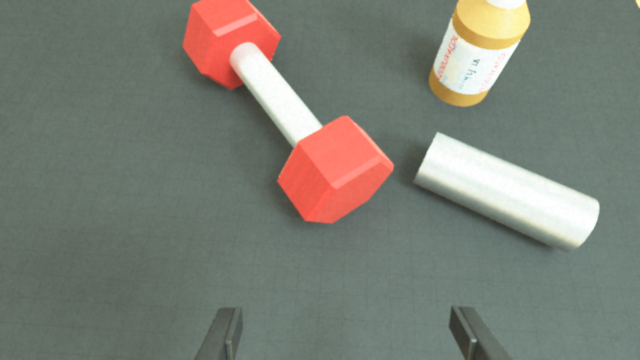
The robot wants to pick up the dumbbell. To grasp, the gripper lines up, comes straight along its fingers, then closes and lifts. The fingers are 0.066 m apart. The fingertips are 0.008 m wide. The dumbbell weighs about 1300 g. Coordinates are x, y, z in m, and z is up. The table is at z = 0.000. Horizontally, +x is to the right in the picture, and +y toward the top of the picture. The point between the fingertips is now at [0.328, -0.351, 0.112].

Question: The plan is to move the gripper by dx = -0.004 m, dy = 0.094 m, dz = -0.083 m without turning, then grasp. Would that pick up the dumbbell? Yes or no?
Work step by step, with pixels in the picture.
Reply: Open fingertips: [272, 174] and [377, 174]
Their height above the table: 0.029 m
Way in: a finger hits the dumbbell at [380, 172].
Answer: No

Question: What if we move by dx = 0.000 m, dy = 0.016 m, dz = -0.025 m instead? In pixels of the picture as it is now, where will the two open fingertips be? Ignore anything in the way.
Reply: [257, 281] and [423, 280]

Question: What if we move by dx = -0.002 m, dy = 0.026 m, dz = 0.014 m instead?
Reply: [237, 223] and [445, 222]

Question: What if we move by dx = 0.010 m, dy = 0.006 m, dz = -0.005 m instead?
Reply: [276, 299] and [471, 298]

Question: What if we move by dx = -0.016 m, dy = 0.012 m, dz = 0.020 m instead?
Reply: [177, 262] and [409, 261]
